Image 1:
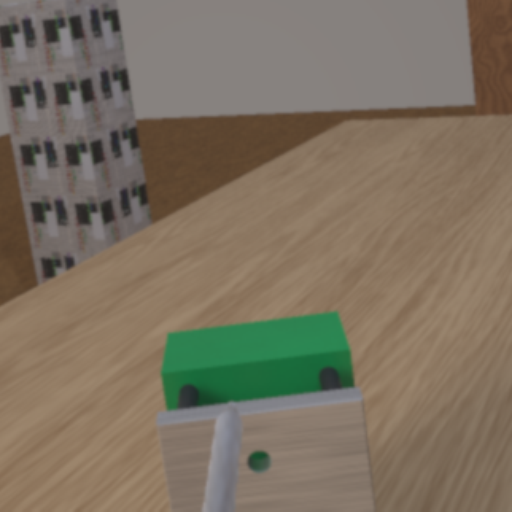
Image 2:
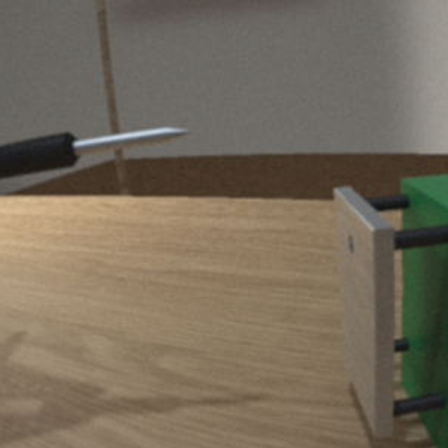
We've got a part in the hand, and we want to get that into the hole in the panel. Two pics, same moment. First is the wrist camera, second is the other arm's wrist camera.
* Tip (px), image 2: [190, 131]

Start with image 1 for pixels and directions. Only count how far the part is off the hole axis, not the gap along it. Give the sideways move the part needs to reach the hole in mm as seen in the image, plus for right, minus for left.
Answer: +4.8 mm

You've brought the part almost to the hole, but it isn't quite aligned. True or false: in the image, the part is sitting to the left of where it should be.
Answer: True
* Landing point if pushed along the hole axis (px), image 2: [342, 116]

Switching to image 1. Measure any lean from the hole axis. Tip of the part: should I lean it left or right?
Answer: Left.

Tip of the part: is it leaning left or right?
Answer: Right.
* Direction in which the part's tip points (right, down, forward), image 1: [0.07, -0.20, 0.98]
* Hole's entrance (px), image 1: [259, 461]
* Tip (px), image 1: [231, 403]
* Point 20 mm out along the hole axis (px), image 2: [282, 253]
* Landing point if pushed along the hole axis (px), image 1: [230, 307]
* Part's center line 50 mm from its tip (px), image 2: [24, 157]

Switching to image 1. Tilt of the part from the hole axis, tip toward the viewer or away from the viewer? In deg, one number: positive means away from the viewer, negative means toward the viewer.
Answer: -1

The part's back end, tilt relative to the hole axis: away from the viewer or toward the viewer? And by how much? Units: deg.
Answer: Away, 1°
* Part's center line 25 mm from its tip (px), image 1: [220, 498]
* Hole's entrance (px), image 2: [351, 244]

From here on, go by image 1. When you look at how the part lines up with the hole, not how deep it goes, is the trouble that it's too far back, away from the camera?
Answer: No

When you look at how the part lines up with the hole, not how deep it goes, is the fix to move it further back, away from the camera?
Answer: Yes

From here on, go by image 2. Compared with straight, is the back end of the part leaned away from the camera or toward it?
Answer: Away from the camera

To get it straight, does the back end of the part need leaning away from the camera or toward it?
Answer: Toward the camera

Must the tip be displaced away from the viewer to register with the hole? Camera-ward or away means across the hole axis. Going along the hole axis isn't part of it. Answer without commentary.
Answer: Yes

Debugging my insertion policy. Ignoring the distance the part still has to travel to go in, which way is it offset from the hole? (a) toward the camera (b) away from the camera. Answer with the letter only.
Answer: a

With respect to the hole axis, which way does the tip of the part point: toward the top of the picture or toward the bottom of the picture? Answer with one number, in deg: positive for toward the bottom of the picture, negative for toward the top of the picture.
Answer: 0
